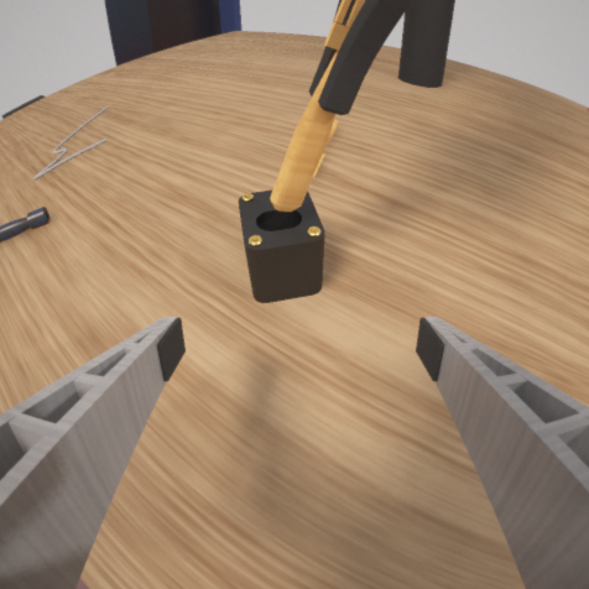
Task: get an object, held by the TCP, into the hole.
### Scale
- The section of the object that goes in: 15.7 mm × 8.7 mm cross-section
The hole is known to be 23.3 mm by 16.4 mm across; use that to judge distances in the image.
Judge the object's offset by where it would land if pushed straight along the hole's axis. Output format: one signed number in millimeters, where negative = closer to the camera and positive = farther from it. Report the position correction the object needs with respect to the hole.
3
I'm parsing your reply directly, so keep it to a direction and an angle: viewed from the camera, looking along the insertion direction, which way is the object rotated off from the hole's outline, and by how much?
counterclockwise 6.6°
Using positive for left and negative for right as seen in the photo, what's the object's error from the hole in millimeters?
-2 mm
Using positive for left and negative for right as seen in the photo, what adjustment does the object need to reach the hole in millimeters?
+2 mm
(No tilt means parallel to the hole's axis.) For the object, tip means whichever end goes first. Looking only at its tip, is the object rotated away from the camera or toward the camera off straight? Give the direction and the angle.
Toward the camera, 3.8°
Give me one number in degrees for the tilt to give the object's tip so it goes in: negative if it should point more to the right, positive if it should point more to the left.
-20.6°
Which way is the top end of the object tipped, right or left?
It's tipped right.
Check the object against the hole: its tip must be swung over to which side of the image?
Right
